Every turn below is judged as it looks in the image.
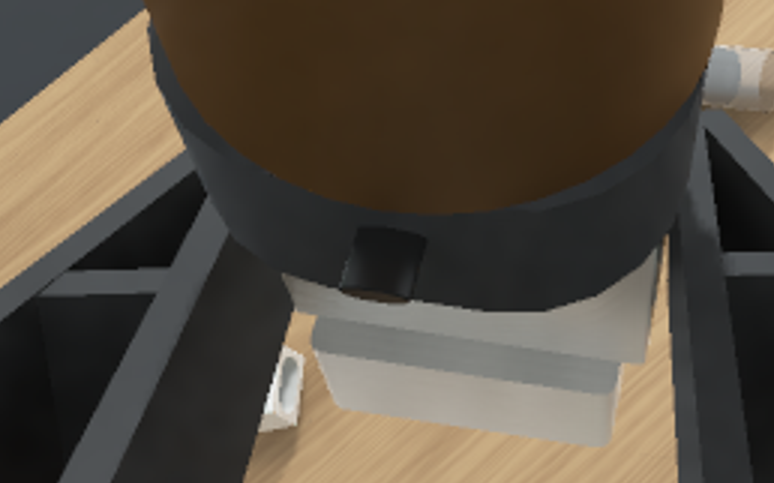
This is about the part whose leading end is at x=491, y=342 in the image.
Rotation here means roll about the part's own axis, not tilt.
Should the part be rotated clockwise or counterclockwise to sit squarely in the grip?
counterclockwise
